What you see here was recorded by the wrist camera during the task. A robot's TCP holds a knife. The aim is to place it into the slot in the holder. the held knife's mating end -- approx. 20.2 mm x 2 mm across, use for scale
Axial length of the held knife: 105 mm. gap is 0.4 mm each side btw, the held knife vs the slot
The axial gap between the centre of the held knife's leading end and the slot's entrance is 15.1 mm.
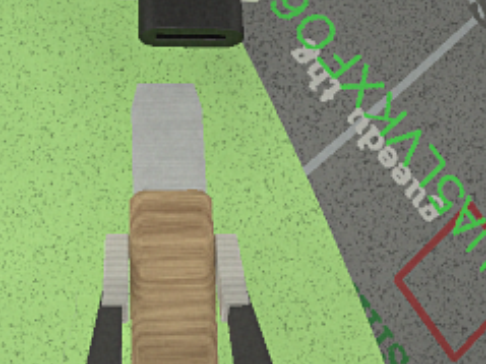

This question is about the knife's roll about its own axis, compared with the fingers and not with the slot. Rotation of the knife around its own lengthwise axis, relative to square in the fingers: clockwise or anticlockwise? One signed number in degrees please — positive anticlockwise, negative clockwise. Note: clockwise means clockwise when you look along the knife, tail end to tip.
0

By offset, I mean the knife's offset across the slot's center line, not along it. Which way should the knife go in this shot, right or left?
It should go right.

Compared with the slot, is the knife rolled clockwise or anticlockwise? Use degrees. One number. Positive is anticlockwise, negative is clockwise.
0

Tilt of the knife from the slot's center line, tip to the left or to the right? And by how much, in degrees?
1° left
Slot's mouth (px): [190, 37]
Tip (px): [165, 84]
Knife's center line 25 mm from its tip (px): [168, 165]
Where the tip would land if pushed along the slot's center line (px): [164, 39]
